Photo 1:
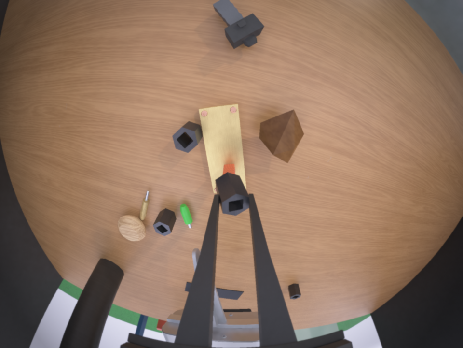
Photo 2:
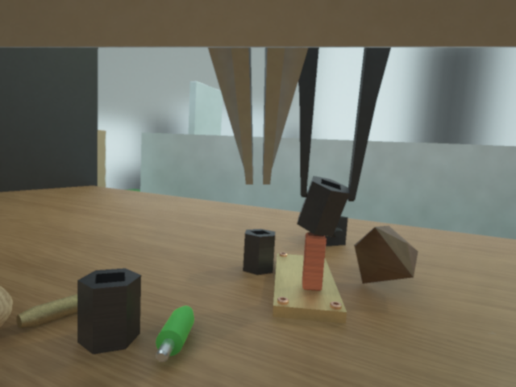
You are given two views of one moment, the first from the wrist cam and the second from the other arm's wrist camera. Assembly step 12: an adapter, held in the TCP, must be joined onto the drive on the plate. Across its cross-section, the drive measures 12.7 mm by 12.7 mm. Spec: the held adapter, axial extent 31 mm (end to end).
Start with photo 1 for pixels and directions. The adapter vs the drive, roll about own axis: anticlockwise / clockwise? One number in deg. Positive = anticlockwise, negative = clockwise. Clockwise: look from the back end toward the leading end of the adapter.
-5
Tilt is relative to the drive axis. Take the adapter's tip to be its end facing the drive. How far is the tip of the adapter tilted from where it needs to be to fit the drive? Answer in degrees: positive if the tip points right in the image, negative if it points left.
-16°
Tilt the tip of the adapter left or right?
Right
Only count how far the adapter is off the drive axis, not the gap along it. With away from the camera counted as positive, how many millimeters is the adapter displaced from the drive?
-3.6 mm
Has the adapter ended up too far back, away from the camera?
No
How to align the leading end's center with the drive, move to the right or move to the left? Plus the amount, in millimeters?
1.3 mm right
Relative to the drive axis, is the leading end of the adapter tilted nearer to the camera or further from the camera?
nearer
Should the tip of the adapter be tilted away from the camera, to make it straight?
Yes
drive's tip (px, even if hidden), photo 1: (228, 184)
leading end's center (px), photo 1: (227, 183)
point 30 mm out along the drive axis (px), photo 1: (227, 201)
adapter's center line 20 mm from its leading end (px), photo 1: (232, 196)
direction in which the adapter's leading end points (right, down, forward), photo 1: [-0.25, -0.59, 0.77]
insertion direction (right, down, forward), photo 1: [0.01, -0.46, 0.89]
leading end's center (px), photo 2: (314, 226)
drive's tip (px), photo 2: (315, 234)
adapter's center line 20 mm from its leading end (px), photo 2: (325, 199)
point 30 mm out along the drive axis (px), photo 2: (319, 189)
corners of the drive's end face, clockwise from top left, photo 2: (307, 232), (322, 233), (324, 236), (308, 235)
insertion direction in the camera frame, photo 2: [-0.06, 0.99, 0.11]
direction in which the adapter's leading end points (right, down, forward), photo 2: [-0.28, 0.90, 0.33]
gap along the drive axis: 4.4 mm
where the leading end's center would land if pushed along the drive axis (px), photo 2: (314, 233)
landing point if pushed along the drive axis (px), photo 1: (227, 180)
